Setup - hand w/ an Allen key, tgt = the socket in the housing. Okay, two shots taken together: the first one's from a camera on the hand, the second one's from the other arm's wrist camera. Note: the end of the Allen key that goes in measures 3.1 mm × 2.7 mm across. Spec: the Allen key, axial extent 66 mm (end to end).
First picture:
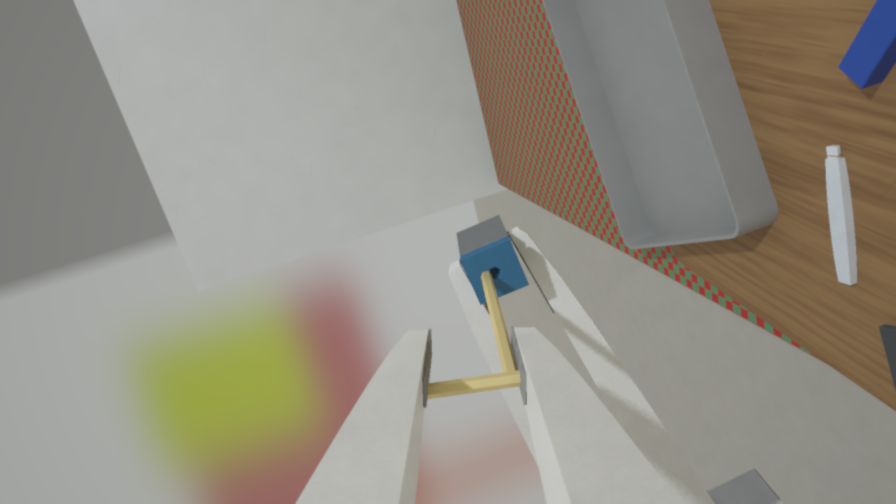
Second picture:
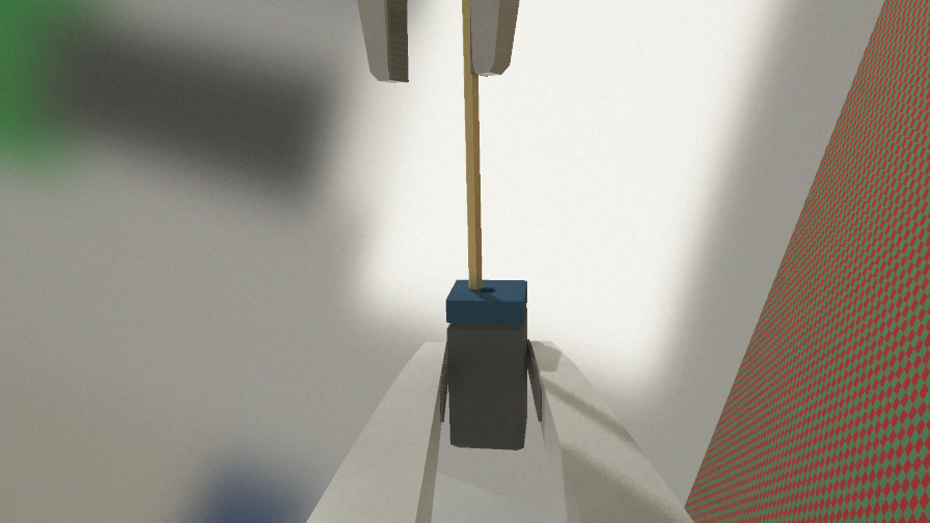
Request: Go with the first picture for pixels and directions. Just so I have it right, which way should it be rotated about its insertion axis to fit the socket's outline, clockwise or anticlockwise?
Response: Anticlockwise
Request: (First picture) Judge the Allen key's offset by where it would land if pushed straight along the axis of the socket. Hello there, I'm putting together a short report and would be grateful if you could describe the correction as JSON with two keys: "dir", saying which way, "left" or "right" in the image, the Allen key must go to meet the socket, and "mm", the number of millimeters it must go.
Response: {"dir": "right", "mm": 3}
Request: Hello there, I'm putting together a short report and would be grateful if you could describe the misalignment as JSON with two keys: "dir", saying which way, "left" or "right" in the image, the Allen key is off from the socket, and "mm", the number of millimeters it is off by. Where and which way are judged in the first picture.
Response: {"dir": "left", "mm": 3}
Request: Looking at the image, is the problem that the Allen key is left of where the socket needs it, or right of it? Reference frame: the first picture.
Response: It's left of it.
